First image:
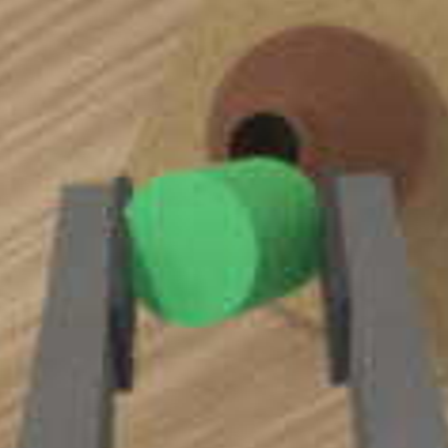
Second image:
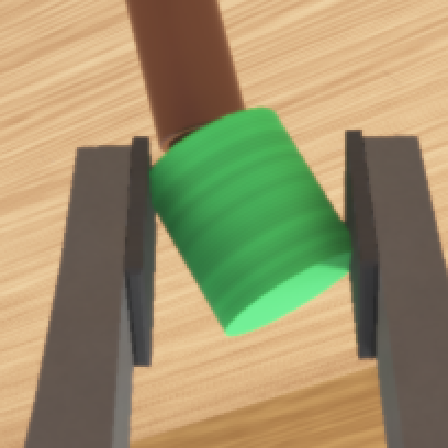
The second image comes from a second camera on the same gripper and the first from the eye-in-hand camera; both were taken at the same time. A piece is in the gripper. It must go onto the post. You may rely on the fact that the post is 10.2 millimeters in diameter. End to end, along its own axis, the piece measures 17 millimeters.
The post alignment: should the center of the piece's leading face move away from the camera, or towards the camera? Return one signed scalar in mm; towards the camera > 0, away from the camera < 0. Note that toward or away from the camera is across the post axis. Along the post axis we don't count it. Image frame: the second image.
-8.8

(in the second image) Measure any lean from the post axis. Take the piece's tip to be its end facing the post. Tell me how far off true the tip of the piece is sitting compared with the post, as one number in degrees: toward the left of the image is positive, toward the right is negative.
16.3°
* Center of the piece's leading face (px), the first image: (263, 229)
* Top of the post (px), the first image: (264, 148)
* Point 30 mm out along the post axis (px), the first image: (207, 161)
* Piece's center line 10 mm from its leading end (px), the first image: (220, 240)
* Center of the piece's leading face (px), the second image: (208, 149)
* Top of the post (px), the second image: (205, 138)
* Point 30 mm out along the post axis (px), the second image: (271, 409)
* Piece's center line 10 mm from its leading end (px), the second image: (257, 231)
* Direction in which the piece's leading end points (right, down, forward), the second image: [-0.50, -0.81, 0.30]
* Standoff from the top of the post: 4.0 mm
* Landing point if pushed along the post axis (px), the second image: (199, 113)
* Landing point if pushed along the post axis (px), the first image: (269, 225)
